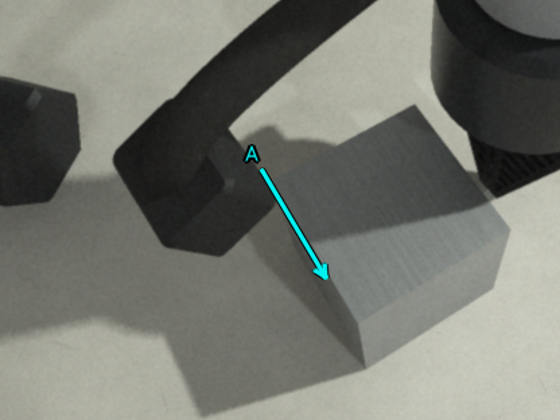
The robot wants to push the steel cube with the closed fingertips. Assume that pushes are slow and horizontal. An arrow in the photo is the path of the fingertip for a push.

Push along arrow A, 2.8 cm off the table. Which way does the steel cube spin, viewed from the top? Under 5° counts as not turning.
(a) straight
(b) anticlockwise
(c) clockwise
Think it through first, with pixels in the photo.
The push goes from (262, 170) to (325, 277).
In the photo, it goes mostly down.
The center of mass is at (390, 238).
The push's line passes left of the center of mass.
Pushing down, left of the center of mass, turns it counterclockwise.
Answer: b
